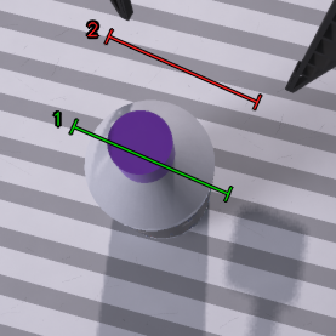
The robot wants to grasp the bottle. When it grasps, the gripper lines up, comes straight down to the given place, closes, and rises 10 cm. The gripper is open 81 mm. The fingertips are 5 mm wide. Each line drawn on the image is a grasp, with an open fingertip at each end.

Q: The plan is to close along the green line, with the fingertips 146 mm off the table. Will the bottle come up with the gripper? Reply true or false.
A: true
